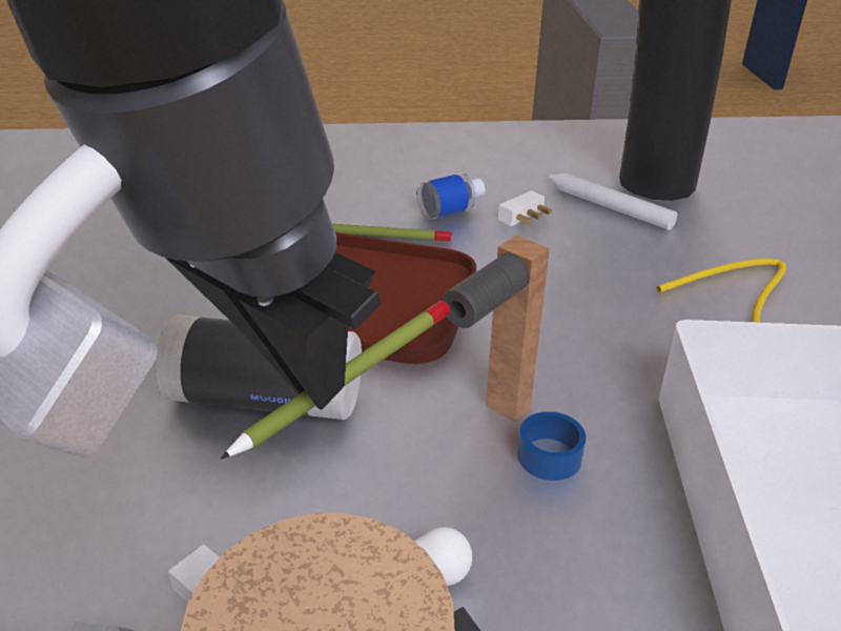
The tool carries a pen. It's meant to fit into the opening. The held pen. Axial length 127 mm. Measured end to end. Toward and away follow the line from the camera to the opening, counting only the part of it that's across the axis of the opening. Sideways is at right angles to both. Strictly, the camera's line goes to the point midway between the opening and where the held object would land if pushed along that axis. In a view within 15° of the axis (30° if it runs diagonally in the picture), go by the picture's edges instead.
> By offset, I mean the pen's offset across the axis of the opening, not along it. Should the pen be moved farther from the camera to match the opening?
No
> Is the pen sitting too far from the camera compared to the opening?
Yes
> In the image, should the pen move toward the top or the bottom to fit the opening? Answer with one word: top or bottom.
bottom
